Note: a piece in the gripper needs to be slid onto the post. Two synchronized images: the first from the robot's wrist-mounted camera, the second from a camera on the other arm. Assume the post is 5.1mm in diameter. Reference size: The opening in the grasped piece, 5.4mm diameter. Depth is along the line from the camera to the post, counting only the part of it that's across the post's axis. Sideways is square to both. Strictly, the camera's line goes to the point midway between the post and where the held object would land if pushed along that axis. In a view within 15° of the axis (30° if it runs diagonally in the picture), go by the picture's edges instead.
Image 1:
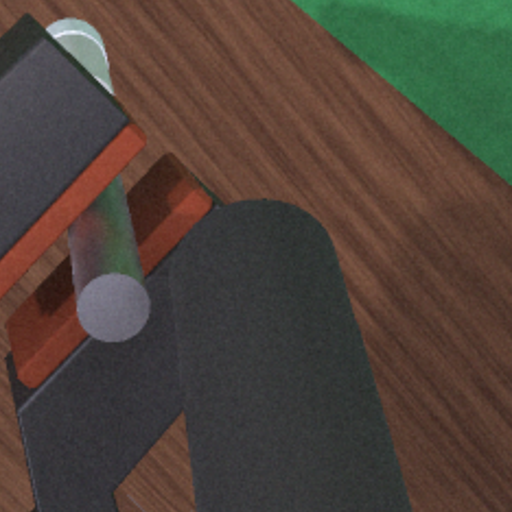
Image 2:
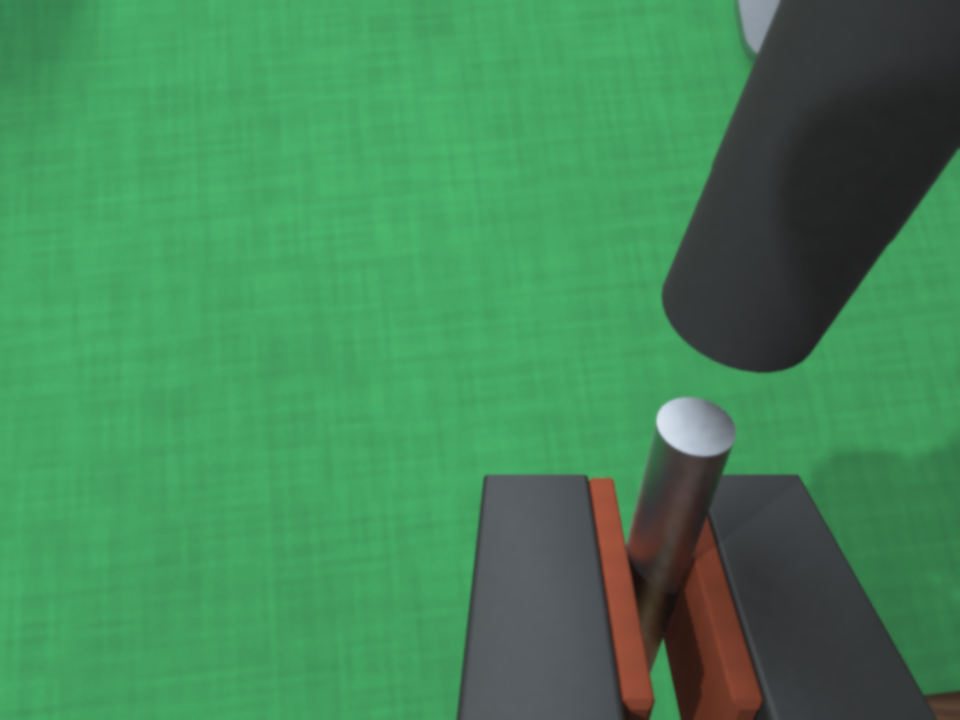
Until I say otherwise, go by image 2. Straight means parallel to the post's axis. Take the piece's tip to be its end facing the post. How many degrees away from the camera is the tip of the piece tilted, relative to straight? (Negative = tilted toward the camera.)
5°
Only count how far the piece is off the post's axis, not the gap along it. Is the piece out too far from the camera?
Yes
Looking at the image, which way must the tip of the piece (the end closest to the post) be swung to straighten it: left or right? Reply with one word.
right
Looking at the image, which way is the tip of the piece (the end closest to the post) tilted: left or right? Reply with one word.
left
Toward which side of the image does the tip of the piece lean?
Left
